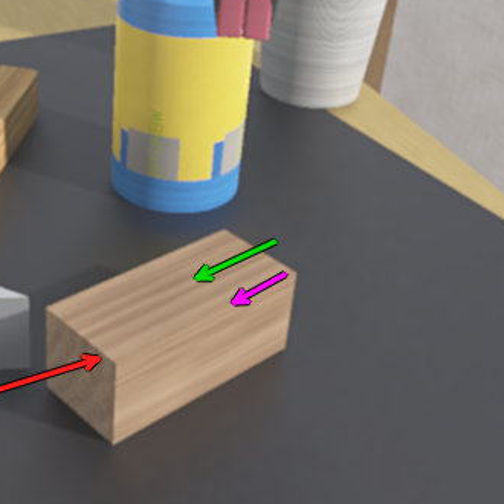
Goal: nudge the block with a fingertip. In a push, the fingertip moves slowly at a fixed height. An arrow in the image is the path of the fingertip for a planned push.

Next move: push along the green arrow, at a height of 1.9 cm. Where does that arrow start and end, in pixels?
From [274, 241] to [197, 277]

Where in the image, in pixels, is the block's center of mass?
[173, 328]

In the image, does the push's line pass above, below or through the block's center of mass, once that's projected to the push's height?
Above it

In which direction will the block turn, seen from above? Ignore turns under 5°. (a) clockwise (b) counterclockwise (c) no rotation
b
